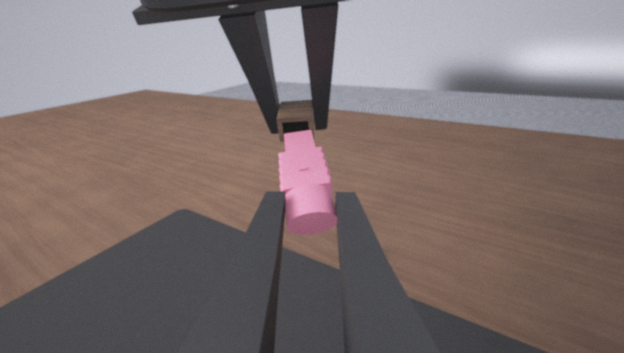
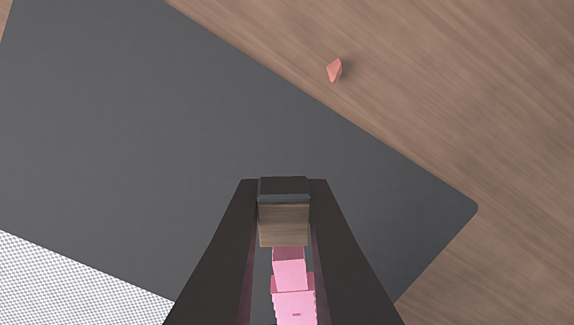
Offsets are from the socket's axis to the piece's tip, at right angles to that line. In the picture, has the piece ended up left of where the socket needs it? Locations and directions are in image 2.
No

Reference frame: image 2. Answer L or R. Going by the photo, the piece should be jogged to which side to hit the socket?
L

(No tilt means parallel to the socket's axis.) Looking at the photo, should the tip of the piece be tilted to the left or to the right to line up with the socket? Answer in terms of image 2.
To the right.
